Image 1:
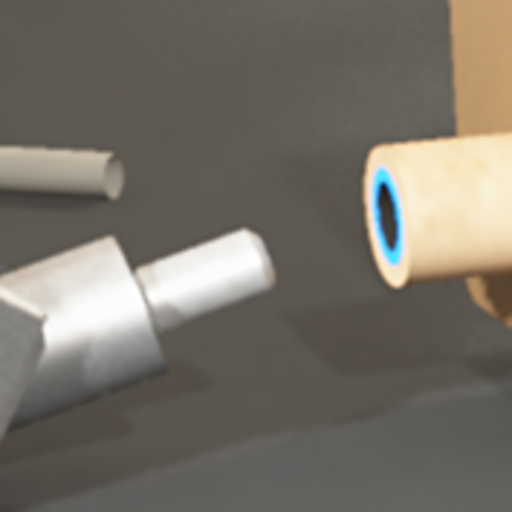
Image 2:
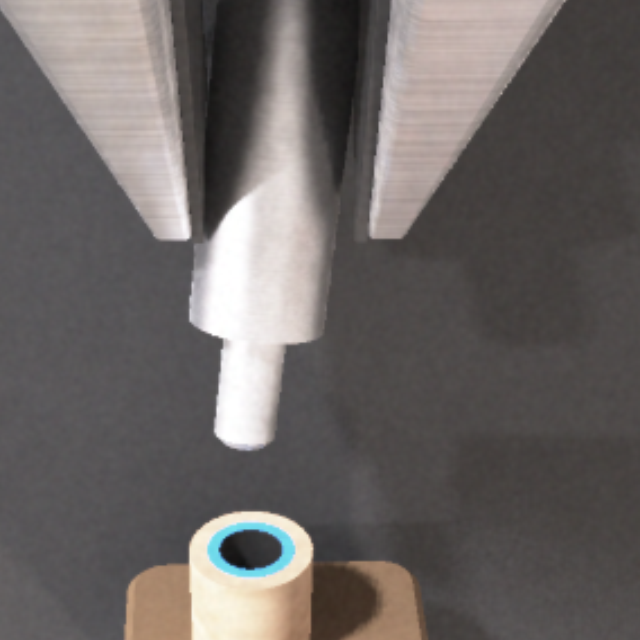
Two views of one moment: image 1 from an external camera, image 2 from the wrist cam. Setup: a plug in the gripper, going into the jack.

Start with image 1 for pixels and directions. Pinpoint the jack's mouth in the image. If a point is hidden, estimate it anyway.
(387, 216)

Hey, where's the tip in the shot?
(266, 258)

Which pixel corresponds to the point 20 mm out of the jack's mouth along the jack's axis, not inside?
(151, 242)

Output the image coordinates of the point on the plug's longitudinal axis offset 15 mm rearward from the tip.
(93, 322)

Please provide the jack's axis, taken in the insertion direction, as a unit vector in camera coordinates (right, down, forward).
[0.89, -0.16, 0.43]

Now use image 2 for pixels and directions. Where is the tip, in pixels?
(243, 442)

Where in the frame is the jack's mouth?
(251, 549)

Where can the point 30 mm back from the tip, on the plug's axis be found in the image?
(280, 99)

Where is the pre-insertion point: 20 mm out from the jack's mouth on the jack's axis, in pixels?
(249, 369)

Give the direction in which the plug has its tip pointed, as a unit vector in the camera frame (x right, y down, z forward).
[-0.10, 0.89, 0.44]

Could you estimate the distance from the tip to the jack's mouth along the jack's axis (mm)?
10.7 mm

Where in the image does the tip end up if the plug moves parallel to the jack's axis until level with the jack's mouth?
(244, 534)

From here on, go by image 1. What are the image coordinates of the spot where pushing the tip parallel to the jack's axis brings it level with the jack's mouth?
(391, 244)

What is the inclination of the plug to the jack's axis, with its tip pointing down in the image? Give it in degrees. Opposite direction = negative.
-13.8

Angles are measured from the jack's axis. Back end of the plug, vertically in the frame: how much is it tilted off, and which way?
13.8°, down

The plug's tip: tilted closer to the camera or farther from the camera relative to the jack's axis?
closer

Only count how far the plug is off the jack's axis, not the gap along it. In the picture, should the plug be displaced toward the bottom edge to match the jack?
No

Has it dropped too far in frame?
Yes
